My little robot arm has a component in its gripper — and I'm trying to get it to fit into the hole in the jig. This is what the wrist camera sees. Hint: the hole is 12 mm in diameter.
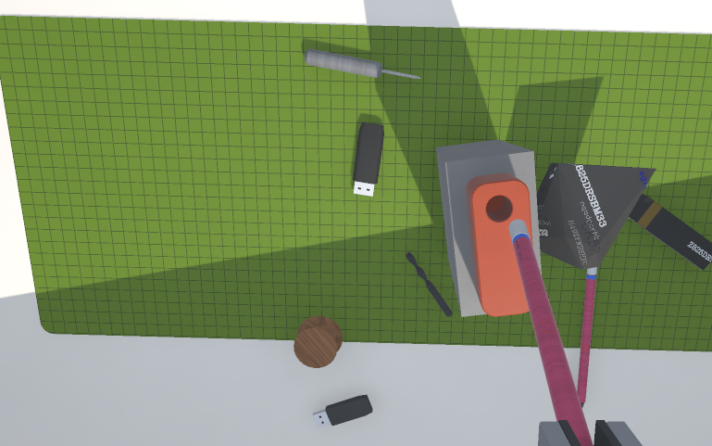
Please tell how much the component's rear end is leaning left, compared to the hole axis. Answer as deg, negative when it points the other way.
1.1
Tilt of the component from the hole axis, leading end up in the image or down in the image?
Up
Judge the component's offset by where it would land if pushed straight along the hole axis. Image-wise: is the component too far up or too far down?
Too far down
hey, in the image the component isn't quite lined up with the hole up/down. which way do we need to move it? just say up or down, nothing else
up
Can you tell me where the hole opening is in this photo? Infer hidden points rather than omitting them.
[499, 208]
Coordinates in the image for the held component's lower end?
[517, 225]
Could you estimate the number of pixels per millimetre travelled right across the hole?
2.2
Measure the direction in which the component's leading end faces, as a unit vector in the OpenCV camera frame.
[0.03, -0.55, 0.83]
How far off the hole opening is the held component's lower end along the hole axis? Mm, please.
Can't tell exactly when looking along the axis: probably 18 to 45 mm. A side view would settle it.
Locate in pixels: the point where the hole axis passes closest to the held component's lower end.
[508, 218]
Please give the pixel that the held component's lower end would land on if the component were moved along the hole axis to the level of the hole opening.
[507, 214]
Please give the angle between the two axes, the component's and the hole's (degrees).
17.2°
